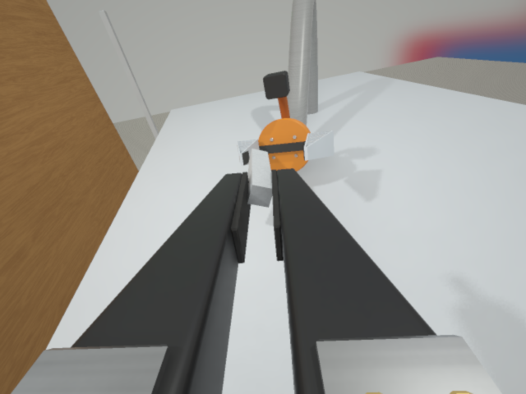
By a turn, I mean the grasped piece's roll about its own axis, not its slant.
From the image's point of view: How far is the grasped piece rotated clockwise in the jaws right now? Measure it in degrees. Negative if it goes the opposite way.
19
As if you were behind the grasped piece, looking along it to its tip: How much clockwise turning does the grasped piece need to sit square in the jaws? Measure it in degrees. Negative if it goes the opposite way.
-19
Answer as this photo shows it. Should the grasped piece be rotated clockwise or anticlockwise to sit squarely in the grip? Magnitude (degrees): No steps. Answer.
anticlockwise, 19 deg
